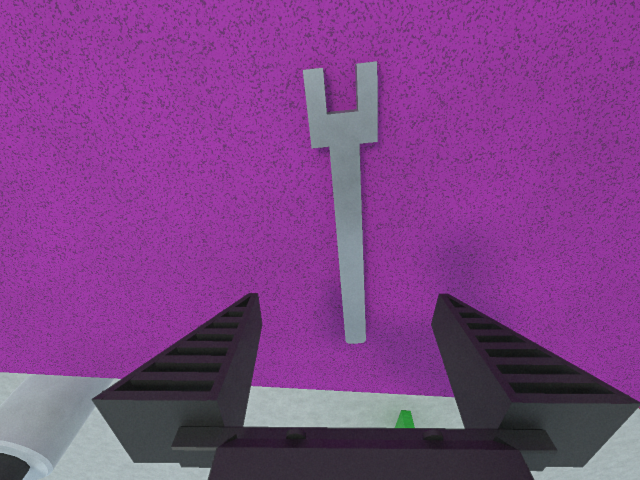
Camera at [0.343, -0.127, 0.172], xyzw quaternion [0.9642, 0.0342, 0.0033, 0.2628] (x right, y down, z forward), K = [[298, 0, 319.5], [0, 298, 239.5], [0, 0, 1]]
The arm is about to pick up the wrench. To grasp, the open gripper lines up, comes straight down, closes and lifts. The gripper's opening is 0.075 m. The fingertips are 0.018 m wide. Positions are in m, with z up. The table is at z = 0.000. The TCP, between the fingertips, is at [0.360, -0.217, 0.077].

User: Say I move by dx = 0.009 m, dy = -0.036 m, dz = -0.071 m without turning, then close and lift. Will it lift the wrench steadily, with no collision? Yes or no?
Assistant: Yes
